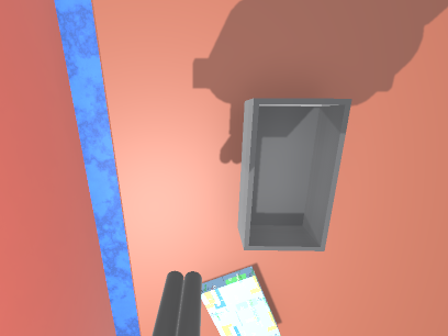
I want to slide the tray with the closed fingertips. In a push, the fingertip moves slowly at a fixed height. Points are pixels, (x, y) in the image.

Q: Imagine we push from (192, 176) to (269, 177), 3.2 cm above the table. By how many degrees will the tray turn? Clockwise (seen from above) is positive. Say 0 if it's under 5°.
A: 0
